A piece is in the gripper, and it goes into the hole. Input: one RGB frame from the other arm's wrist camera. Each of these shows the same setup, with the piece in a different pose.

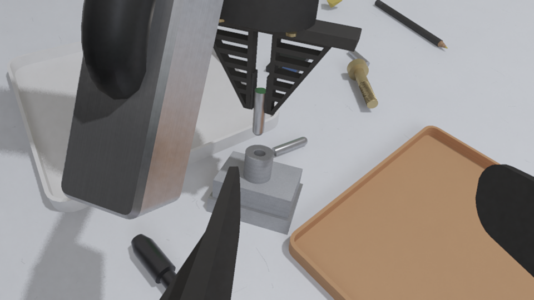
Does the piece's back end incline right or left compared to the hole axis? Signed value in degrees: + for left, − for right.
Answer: 2
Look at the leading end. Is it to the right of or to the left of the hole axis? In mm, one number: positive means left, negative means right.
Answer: 2
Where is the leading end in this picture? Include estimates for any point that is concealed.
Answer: (257, 134)
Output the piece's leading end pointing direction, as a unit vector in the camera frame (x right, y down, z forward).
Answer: [-0.08, 0.78, 0.62]

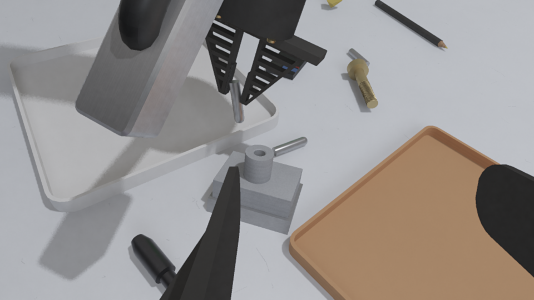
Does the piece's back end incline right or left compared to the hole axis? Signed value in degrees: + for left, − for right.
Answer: 12
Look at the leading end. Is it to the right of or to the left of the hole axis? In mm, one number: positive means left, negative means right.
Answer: 15
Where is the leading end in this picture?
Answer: (240, 122)
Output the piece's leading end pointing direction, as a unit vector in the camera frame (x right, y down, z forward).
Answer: [0.09, 0.87, 0.49]

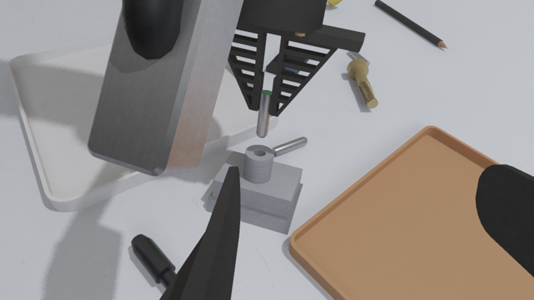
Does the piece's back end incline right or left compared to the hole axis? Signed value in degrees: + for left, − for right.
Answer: 0
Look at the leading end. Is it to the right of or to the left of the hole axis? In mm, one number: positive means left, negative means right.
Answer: 0
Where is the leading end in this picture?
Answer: (261, 137)
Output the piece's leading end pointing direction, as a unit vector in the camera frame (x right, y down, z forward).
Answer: [-0.12, 0.83, 0.55]

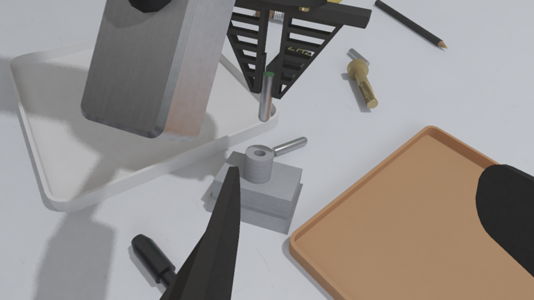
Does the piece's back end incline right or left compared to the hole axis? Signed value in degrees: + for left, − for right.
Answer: 0
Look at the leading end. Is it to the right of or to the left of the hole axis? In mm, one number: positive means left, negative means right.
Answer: 0
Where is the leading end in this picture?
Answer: (263, 121)
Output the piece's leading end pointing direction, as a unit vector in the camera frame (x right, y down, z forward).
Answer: [-0.11, 0.83, 0.55]

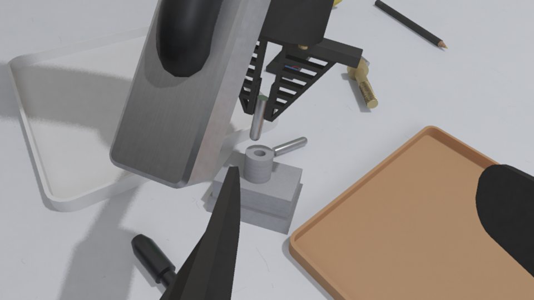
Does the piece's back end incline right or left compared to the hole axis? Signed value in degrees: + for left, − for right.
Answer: -5
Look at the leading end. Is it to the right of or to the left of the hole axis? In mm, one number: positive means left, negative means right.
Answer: 4
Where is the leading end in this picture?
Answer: (254, 139)
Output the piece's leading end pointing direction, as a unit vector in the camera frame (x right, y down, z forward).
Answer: [-0.20, 0.80, 0.56]

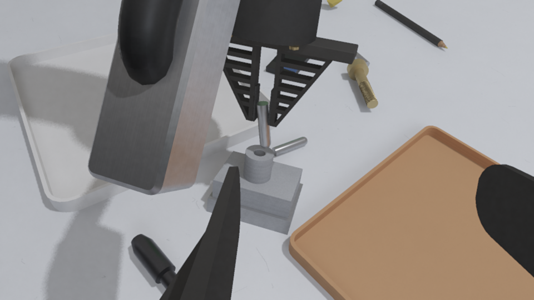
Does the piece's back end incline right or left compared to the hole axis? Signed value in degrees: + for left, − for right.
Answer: 10
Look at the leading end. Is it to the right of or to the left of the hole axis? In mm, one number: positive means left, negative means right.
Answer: -3
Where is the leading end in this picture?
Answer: (265, 147)
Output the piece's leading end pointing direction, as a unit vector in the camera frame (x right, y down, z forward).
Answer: [0.06, 0.86, 0.51]
